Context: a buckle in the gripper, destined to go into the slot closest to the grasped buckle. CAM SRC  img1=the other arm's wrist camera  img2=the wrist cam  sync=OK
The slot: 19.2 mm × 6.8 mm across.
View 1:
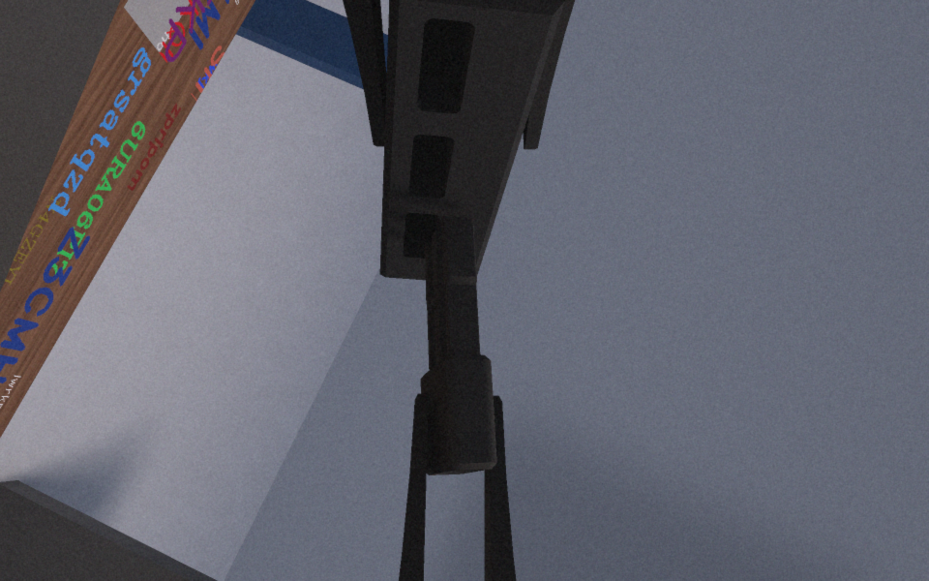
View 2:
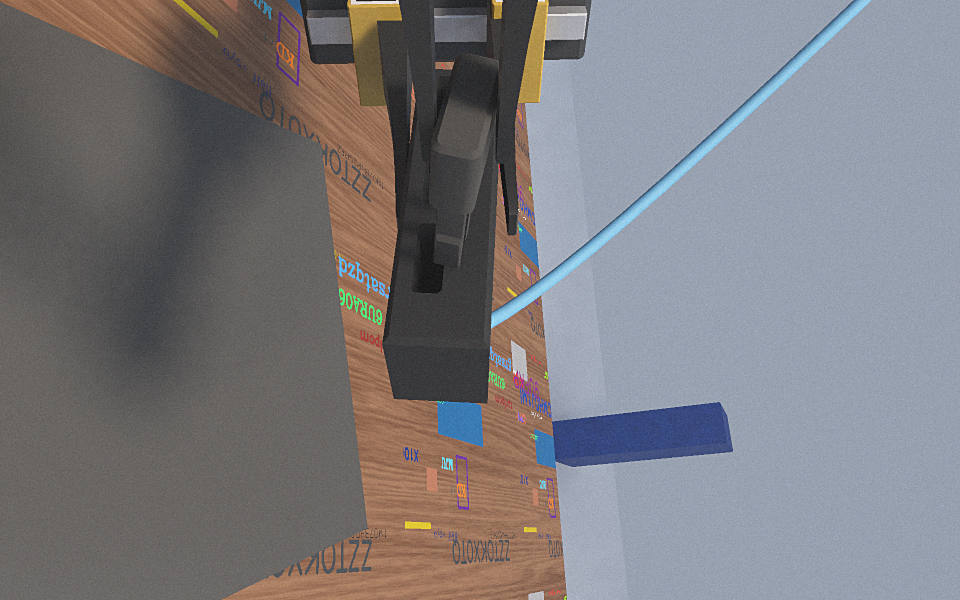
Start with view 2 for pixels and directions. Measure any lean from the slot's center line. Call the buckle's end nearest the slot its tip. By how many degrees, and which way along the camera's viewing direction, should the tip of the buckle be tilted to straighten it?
8.3° toward the camera
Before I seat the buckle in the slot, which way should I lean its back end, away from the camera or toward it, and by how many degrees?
Away from the camera, by 8.3 degrees.
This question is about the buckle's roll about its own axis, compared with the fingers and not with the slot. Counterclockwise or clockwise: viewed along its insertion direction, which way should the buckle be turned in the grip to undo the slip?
It should be turned counterclockwise in the grip.
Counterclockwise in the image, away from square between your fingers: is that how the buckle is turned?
No
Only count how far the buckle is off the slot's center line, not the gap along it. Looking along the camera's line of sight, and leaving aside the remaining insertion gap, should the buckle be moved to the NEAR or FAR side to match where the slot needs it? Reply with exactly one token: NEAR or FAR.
NEAR
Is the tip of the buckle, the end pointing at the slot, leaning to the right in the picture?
No
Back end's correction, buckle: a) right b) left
b
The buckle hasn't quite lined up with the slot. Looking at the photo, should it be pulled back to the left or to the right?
It should be pulled back to the left.
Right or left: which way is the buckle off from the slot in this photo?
It's off to the right.
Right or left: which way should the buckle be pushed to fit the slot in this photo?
It should be pushed to the left.
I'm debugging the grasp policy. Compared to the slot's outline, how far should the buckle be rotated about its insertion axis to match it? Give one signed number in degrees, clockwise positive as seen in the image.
-8.6°
